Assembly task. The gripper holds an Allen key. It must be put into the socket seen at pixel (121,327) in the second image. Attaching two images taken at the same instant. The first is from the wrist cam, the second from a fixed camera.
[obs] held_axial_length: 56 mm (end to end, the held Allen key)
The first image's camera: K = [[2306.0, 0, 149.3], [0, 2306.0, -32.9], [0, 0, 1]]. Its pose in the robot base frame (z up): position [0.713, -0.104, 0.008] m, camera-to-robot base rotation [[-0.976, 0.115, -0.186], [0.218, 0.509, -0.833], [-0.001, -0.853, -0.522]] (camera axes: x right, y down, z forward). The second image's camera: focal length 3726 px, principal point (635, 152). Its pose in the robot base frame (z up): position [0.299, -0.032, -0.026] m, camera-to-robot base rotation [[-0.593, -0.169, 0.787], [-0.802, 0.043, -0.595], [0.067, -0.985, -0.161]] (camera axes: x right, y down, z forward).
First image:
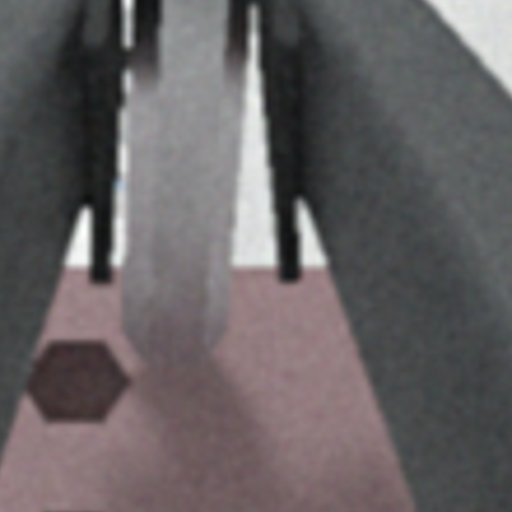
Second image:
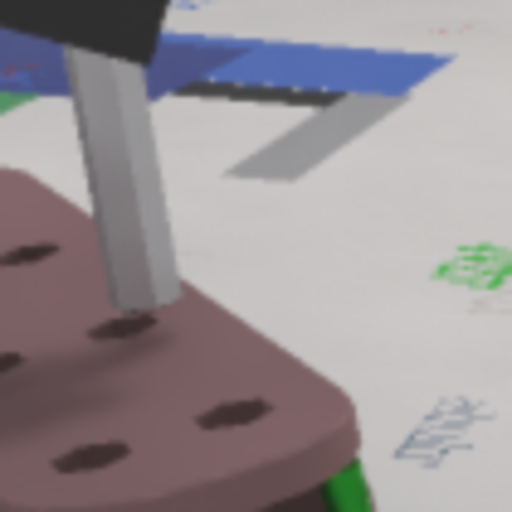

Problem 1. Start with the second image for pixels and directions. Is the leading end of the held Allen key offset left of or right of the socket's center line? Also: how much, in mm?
Right, 3.6 mm
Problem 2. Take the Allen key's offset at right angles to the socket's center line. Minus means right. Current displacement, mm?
-3.6 mm
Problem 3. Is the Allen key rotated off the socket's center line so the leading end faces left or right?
Left
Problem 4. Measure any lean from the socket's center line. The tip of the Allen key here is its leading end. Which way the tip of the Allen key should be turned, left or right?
It should be turned to the right.
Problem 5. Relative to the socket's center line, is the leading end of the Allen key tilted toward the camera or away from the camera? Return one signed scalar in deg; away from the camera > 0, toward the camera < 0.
+1.1
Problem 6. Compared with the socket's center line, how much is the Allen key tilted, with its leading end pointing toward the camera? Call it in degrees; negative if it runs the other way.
-1.1
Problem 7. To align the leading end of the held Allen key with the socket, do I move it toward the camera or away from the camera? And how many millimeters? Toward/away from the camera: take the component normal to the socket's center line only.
Away, 7.7 mm
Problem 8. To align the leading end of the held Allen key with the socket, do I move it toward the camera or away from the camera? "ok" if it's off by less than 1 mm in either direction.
Away
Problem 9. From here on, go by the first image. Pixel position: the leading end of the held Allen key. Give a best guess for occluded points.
(173, 334)
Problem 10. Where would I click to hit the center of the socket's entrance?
(75, 381)
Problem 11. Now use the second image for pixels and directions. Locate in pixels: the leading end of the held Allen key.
(146, 303)
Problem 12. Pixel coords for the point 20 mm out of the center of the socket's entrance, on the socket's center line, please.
(86, 172)
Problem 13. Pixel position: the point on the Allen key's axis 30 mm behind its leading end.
(103, 63)
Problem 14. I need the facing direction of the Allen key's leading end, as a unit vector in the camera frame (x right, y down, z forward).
[0.13, 0.95, 0.27]
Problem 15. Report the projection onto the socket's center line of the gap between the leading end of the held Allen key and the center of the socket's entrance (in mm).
4.5 mm
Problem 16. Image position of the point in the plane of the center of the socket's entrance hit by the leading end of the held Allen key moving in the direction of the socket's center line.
(154, 338)
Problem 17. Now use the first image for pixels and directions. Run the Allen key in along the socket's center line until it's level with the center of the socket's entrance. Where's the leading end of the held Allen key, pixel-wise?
(173, 364)
